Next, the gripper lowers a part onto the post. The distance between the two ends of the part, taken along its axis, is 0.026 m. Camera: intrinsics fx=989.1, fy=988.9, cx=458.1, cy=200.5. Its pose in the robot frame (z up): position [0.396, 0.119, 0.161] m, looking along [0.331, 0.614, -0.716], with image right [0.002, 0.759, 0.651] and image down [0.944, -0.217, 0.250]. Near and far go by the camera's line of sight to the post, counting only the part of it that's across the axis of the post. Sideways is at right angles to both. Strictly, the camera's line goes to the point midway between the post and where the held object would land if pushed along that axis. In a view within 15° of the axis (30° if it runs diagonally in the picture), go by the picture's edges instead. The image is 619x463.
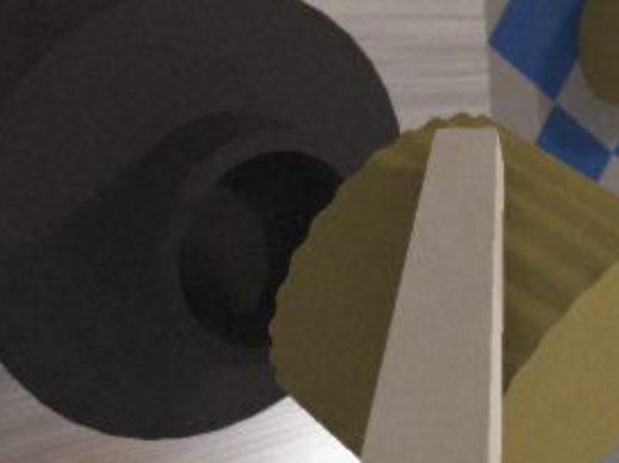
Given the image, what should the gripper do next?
Tilt the part's tail end 9° up in the image and 17° toward the camera, pivoting on its leading end. Move the part 6 mm down in the image. Then guide it straight on.
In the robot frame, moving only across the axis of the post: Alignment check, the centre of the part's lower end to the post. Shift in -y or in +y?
-y
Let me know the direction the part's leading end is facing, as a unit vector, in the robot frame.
[-0.30, -0.13, -0.95]
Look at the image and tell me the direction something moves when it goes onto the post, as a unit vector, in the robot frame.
[0.00, 0.00, -1.00]
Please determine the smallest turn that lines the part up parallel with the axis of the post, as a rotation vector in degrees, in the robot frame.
[8, -17, 0]
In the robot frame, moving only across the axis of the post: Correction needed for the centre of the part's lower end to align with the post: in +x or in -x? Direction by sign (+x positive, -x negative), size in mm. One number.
+5
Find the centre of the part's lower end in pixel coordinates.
(404, 264)
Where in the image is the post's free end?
(274, 250)
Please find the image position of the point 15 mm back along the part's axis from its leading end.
(503, 338)
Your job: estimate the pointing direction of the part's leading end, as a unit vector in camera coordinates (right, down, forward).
[-0.72, -0.49, 0.50]
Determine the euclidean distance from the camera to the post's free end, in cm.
13.0 cm
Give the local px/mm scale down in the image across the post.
7.8
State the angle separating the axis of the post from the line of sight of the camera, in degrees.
36
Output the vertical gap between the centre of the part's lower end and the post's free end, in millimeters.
23
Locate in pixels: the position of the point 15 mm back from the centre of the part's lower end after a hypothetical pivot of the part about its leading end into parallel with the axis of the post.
(494, 308)
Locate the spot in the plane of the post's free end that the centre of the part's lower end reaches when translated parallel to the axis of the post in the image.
(294, 211)
